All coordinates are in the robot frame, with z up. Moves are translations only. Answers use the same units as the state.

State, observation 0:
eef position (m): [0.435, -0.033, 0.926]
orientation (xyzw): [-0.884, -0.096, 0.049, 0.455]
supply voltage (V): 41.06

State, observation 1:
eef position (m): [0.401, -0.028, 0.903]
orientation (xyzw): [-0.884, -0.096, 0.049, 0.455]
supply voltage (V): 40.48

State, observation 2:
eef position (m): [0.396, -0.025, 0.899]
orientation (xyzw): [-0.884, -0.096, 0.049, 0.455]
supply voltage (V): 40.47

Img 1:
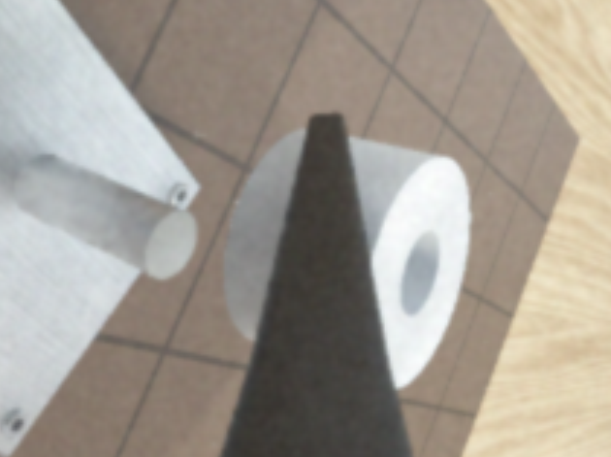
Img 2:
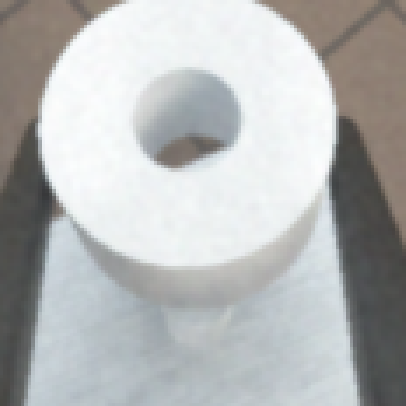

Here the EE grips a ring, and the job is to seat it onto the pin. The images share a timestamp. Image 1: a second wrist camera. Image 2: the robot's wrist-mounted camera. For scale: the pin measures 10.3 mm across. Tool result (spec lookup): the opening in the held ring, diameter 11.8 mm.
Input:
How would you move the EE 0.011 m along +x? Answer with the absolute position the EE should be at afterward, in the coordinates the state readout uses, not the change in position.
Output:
[0.407, -0.025, 0.899]
